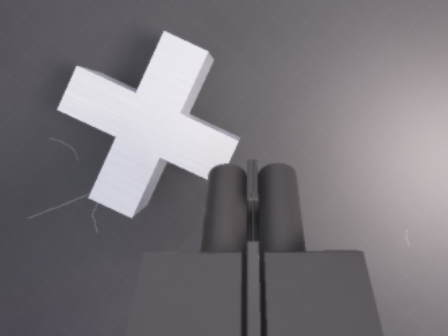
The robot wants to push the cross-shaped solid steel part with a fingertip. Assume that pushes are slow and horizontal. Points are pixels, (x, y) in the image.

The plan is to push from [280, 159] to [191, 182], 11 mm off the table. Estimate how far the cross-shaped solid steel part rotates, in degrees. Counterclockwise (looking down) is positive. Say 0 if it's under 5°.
-30
